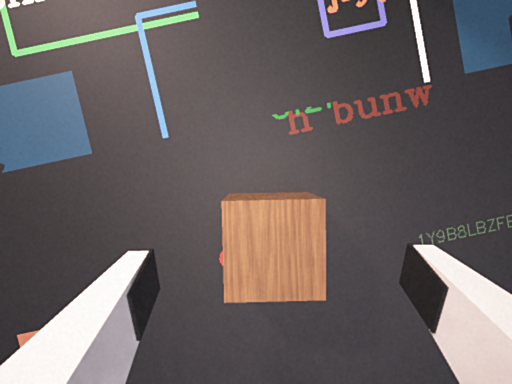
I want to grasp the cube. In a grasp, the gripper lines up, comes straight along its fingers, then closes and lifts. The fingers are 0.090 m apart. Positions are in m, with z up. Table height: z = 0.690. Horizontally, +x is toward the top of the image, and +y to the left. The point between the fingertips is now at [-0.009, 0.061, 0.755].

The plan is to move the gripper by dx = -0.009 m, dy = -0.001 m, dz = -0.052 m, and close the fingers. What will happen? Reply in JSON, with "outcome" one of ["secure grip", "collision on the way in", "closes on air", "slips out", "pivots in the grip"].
{"outcome": "secure grip"}

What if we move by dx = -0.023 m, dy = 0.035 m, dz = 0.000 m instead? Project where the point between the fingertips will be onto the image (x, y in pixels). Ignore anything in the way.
[186, 326]

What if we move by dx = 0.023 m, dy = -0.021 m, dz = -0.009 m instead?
[332, 200]

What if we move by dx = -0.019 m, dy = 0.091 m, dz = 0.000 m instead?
[32, 318]

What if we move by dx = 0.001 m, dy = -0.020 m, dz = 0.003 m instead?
[336, 264]

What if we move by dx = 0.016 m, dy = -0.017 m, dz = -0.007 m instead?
[322, 220]

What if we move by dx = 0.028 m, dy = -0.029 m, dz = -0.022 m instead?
[343, 186]

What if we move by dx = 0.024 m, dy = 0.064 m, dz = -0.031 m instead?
[135, 193]

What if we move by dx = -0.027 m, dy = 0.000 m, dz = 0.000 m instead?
[280, 337]
